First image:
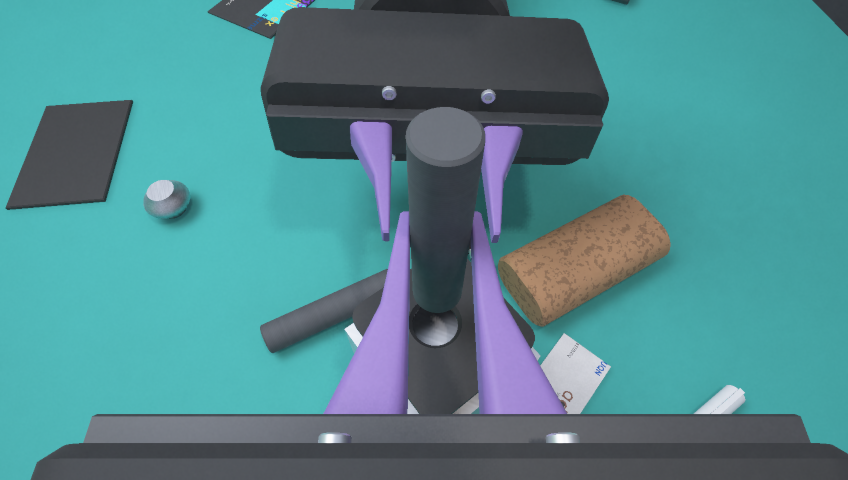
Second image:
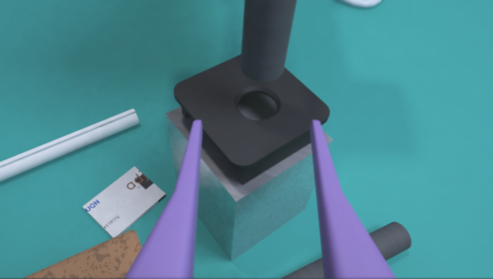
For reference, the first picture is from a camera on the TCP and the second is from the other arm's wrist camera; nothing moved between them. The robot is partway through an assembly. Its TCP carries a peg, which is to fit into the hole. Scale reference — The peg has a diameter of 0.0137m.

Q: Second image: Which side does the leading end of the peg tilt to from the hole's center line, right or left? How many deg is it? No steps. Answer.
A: 0°
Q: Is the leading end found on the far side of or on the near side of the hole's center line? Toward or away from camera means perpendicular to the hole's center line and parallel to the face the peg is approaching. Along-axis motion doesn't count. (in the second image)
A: near side
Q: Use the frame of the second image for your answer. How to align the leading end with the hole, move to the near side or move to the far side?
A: far side
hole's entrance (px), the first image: (435, 322)
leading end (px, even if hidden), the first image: (437, 291)
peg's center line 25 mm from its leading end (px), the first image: (439, 245)
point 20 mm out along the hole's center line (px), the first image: (436, 294)
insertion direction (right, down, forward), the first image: [0.00, 0.52, 0.86]
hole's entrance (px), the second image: (257, 102)
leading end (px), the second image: (261, 68)
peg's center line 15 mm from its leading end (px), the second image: (266, 28)
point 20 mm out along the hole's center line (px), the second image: (263, 59)
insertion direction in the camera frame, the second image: [-0.06, 0.60, 0.80]
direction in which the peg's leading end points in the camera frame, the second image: [-0.06, 0.60, 0.80]
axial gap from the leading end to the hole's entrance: 1.81 cm
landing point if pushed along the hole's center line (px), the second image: (257, 107)
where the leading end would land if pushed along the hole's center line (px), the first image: (435, 316)
